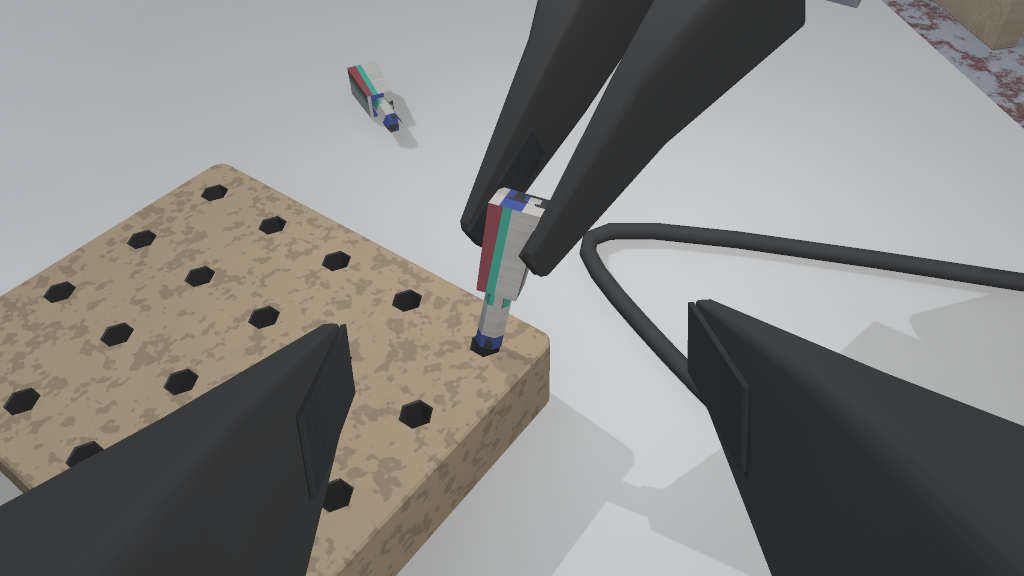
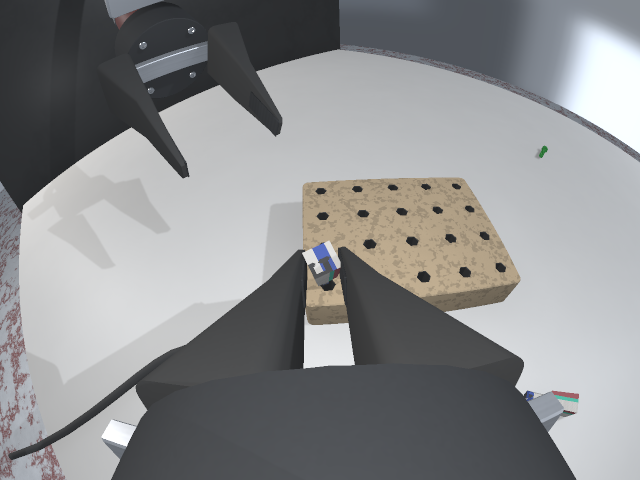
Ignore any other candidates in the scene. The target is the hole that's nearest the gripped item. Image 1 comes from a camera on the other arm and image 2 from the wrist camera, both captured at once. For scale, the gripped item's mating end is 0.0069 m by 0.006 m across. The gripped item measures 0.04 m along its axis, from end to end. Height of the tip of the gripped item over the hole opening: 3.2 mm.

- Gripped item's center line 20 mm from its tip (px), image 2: [323, 271]
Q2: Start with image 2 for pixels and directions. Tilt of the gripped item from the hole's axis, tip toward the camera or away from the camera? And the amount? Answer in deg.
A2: 22 degrees away
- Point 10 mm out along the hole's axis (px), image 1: [483, 318]
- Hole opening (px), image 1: [485, 344]
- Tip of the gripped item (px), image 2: [323, 279]
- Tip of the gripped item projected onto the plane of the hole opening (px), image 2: [324, 282]
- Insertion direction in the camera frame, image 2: [0.05, 0.67, 0.74]
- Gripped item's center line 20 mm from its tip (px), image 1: [503, 274]
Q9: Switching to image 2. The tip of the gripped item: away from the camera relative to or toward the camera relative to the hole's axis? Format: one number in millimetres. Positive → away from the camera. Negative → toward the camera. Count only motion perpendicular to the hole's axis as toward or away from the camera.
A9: 1.3
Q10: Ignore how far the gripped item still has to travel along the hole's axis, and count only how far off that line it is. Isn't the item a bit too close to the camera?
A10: No
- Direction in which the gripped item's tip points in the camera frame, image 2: [0.03, 0.34, 0.94]
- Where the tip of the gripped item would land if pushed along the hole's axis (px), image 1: [488, 351]
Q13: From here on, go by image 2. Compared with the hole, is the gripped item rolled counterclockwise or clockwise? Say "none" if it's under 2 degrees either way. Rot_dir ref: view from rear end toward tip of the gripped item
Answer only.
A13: Counterclockwise
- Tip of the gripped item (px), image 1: [488, 343]
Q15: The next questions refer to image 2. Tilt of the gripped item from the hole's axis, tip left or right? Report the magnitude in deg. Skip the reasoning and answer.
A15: 0 degrees
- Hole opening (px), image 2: [327, 284]
